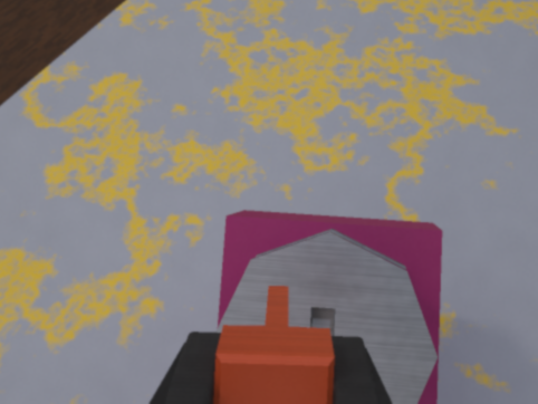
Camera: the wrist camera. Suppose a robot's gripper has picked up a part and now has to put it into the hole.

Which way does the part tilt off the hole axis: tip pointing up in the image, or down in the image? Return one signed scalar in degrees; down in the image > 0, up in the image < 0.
-8.7
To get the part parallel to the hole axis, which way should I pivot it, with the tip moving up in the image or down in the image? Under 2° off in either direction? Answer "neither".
down
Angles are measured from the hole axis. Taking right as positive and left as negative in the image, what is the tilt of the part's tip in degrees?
-6.8°
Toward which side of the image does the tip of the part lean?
Left
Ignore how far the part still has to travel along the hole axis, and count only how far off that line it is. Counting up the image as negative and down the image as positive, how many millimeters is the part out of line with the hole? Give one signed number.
-11.1 mm
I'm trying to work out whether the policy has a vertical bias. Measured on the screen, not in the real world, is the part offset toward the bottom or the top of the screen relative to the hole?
Top
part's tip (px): (277, 315)
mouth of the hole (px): (321, 338)
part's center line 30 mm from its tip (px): (274, 374)
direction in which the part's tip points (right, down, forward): [-0.04, 0.00, 1.00]
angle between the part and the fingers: 0.0°
